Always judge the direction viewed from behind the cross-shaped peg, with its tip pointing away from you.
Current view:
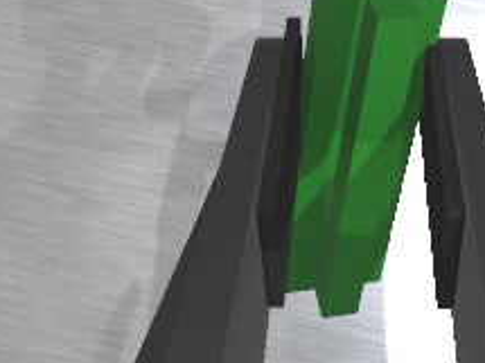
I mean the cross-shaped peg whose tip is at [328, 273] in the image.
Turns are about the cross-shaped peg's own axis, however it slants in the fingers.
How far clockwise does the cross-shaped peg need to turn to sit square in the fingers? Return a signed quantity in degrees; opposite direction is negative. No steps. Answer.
16
